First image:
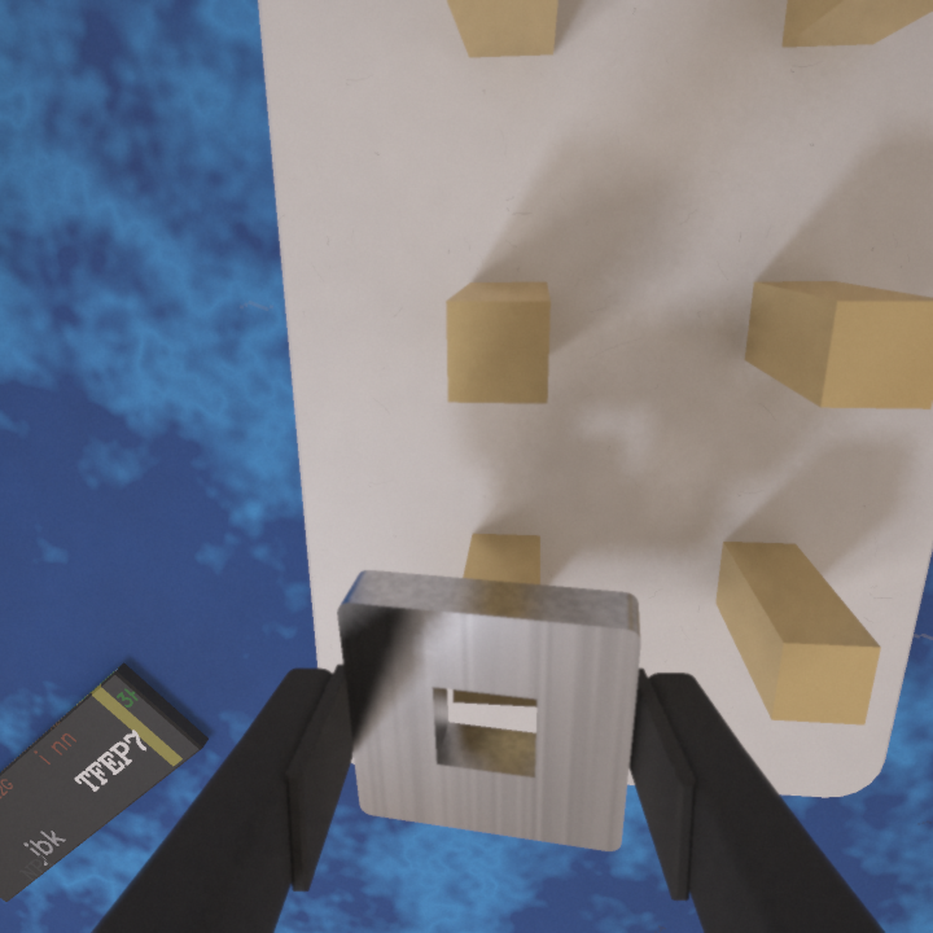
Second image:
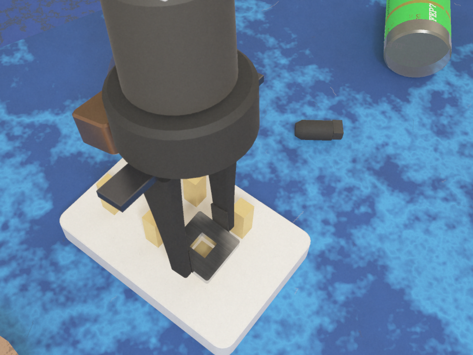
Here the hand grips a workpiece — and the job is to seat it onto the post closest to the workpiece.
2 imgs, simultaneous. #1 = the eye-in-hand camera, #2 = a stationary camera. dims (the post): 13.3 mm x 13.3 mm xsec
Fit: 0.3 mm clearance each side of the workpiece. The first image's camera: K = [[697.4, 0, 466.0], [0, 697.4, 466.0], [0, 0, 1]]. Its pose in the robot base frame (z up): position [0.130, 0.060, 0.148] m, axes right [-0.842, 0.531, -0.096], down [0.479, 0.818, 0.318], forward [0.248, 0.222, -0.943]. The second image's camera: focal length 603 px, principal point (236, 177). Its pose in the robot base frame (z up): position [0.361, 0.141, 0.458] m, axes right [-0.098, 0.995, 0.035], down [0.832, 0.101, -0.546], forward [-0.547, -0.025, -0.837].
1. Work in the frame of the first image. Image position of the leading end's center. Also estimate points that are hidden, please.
(493, 691)
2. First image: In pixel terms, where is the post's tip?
(495, 668)
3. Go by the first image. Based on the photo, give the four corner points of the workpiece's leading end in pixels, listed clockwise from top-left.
(356, 567), (639, 591), (619, 804), (377, 770)
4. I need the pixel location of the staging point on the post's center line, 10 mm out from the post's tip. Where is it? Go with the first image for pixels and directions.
(491, 711)
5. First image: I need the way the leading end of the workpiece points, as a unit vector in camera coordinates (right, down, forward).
[0.19, -0.40, 0.90]
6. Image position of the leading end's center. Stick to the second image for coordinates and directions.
(203, 248)
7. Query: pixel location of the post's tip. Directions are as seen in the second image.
(203, 251)
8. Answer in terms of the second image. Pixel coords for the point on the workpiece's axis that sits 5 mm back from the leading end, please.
(203, 246)
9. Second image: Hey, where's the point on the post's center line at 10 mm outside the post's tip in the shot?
(203, 245)
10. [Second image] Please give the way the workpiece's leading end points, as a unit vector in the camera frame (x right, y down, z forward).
[-0.05, 0.43, 0.90]
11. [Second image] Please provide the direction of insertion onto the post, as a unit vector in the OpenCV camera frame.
[-0.03, 0.55, 0.84]
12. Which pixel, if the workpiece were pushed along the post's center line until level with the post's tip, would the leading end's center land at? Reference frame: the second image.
(203, 251)
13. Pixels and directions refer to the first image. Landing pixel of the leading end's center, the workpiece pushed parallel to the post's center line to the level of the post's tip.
(495, 669)
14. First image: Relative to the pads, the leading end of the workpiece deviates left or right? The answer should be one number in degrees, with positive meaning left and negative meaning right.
-9
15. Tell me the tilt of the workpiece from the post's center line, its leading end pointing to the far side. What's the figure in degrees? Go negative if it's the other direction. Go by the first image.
-6
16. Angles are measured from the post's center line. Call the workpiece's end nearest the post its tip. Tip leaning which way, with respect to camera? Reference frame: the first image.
Toward the camera.
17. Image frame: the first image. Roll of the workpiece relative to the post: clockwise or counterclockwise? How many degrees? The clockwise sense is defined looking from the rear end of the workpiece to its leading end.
0°
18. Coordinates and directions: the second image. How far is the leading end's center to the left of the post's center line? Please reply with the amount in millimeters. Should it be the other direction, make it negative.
-0.2
